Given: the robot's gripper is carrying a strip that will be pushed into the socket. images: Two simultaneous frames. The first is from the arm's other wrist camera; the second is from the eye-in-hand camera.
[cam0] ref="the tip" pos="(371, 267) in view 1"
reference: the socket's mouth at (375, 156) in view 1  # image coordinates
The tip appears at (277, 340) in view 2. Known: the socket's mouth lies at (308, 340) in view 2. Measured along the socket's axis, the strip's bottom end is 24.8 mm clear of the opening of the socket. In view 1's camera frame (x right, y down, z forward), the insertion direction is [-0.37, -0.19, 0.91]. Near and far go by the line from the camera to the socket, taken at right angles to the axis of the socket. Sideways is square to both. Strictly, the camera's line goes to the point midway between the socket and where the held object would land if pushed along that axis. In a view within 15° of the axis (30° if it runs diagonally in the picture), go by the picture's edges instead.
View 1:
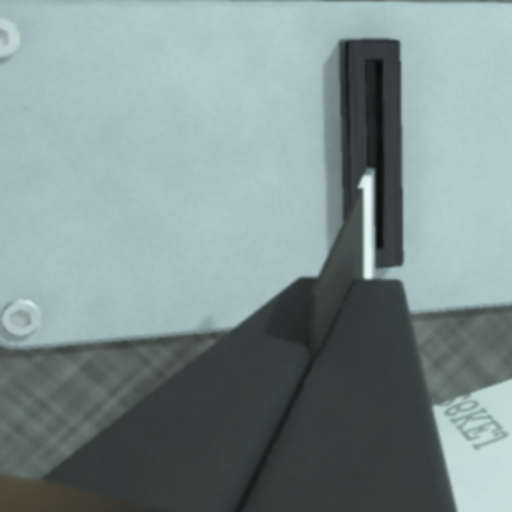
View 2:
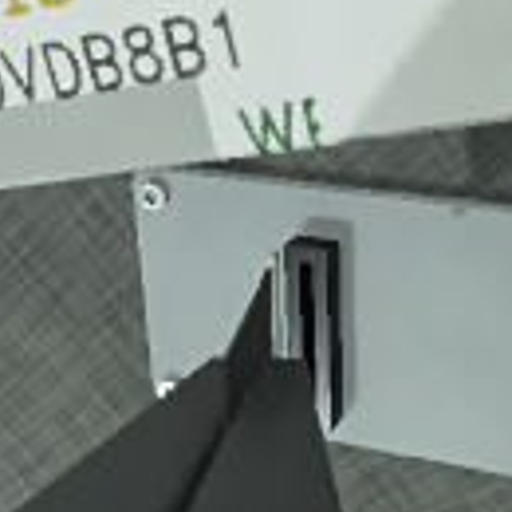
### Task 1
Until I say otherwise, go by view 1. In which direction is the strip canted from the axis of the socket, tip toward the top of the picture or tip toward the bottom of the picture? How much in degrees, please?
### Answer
up, 6°
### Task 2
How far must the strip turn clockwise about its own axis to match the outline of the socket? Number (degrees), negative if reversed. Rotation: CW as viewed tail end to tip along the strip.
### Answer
0
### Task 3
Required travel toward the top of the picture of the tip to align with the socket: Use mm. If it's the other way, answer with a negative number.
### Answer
12.1
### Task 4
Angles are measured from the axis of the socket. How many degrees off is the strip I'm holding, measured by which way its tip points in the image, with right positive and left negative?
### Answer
20°
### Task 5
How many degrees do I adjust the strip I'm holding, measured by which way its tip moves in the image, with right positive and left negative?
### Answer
-20°
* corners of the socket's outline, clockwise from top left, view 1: (366, 61), (381, 60), (384, 248), (370, 249)
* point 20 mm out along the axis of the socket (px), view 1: (408, 174)
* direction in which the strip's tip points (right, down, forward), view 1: [-0.03, -0.30, 0.95]
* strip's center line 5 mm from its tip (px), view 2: (274, 351)
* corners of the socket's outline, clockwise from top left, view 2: (299, 263), (311, 264), (316, 414), (305, 412)
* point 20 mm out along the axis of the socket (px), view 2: (257, 388)
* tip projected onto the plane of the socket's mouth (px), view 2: (340, 284)
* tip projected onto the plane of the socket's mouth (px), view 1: (335, 233)
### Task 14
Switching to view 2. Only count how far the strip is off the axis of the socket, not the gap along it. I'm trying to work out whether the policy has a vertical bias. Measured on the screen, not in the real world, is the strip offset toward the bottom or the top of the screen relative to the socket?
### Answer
Top
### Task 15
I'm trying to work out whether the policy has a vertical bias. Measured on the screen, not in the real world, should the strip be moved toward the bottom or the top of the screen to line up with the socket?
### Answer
Bottom
